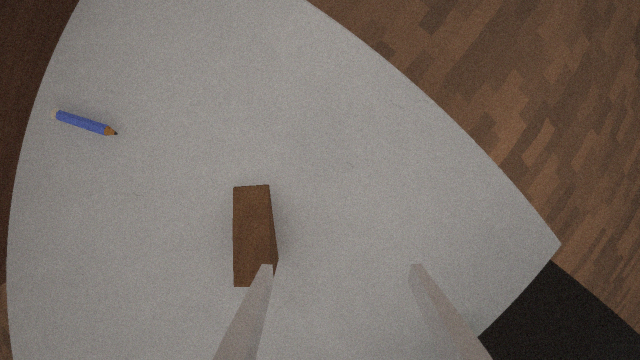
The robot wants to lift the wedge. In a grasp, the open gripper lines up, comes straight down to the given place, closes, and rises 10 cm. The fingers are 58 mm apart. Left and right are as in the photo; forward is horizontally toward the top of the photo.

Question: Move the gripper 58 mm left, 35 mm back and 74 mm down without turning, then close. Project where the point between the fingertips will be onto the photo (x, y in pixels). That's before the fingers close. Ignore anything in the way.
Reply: (249, 259)

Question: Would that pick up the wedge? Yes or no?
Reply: No
